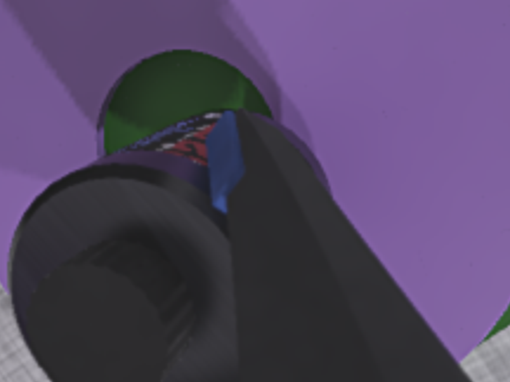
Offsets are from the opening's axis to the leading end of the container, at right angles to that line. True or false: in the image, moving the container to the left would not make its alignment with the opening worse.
True
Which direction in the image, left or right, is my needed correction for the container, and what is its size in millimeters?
Left, 17.4 mm
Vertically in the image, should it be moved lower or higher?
Higher
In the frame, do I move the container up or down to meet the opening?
up
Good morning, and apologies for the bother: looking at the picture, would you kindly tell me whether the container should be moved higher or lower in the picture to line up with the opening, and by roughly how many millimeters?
Higher, by 10.6 mm
